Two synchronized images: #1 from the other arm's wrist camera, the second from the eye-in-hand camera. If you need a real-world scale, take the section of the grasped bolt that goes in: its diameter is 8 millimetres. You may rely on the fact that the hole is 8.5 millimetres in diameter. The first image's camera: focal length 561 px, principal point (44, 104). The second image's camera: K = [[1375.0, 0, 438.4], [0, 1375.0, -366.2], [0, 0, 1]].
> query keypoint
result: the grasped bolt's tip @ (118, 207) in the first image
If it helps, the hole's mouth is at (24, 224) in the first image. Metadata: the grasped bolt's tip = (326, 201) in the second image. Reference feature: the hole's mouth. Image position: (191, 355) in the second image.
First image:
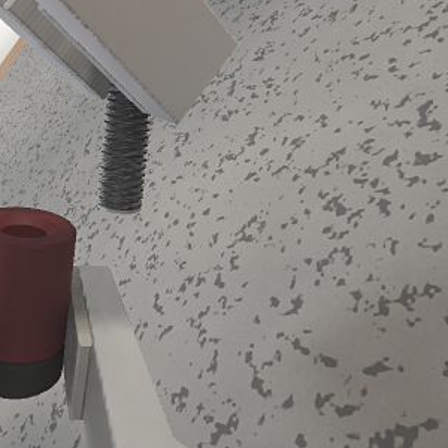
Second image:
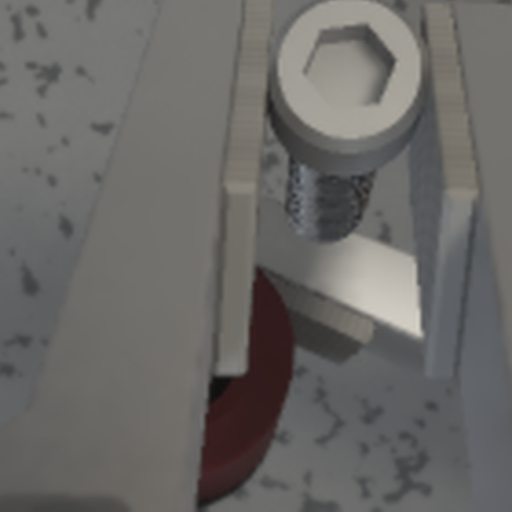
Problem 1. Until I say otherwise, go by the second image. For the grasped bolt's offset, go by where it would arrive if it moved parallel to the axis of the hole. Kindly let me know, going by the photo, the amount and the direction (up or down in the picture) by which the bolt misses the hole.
Up, 12.3 mm
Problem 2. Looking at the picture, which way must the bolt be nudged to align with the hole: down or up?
Down
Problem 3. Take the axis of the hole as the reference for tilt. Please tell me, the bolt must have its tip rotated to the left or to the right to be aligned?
To the left.
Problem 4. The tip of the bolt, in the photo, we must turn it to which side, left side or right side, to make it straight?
left
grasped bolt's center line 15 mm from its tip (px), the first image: (127, 120)
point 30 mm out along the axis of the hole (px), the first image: (39, 61)
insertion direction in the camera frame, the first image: [-0.09, 0.98, 0.16]
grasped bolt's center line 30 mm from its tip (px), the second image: (345, 91)
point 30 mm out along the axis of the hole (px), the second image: (192, 276)
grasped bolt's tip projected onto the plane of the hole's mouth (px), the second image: (320, 220)
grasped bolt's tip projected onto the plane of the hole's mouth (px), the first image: (114, 244)
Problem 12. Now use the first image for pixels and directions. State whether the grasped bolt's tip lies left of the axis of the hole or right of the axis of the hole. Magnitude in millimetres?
right, 16.2 mm
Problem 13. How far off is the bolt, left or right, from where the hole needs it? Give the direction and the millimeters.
16.2 mm right
